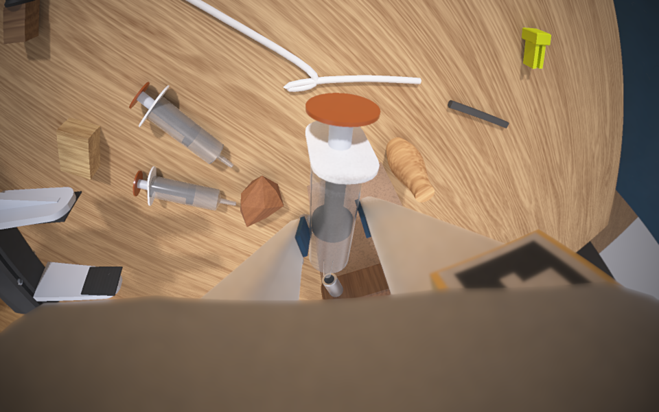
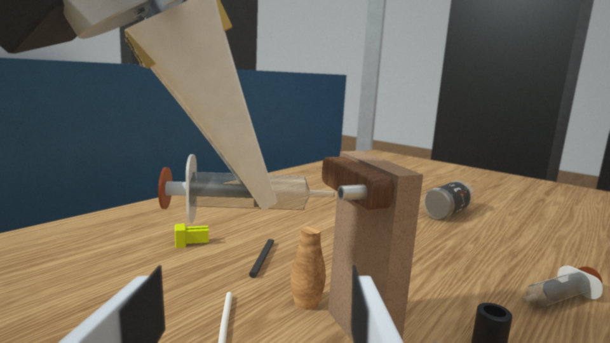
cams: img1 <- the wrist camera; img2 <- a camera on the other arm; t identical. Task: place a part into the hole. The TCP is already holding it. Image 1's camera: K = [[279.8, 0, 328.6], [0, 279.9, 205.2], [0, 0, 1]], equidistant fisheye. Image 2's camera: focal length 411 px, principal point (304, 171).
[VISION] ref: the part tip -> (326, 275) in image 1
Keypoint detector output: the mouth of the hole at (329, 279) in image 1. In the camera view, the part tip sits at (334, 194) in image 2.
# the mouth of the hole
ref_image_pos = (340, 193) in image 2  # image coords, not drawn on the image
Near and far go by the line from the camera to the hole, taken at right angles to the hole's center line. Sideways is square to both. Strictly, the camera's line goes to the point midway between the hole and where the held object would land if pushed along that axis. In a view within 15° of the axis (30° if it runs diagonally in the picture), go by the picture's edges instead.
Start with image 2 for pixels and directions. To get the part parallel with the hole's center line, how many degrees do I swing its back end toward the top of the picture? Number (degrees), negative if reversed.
-6
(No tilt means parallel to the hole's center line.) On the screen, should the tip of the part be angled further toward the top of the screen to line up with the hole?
Yes
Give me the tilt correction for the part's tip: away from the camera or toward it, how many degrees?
Away from the camera, 19°
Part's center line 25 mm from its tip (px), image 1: (329, 248)
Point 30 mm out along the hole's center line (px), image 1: (312, 251)
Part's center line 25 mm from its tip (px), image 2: (292, 192)
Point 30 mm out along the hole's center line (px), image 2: (294, 196)
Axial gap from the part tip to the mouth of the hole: 4.4 mm
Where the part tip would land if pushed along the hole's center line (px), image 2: (340, 193)
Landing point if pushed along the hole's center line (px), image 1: (329, 278)
